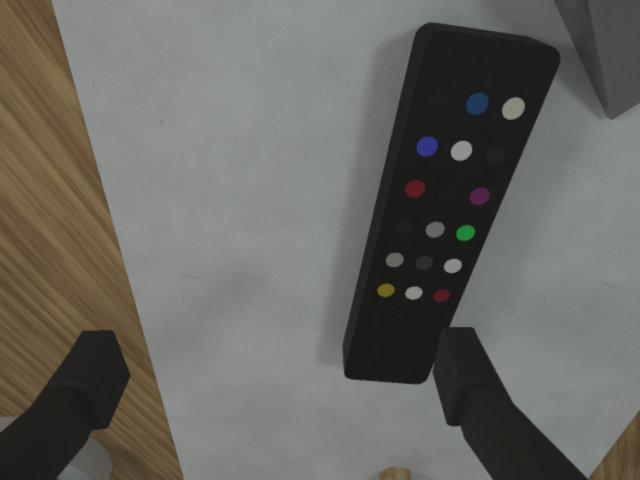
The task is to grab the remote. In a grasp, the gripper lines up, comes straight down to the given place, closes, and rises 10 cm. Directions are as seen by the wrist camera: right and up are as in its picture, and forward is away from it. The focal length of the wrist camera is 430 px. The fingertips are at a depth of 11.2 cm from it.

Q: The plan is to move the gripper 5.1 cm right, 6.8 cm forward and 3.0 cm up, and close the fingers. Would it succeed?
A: Yes.
